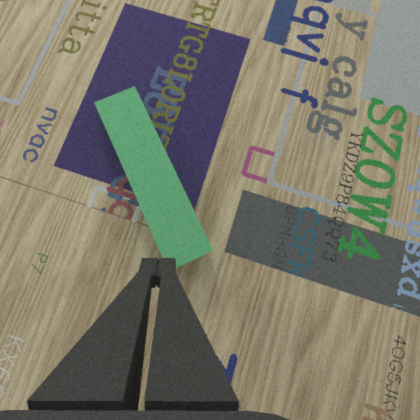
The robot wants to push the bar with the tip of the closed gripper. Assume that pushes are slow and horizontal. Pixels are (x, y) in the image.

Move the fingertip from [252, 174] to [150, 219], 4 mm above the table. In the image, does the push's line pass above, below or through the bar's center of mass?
Below it

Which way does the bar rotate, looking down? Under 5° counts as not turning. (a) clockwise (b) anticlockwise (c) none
a
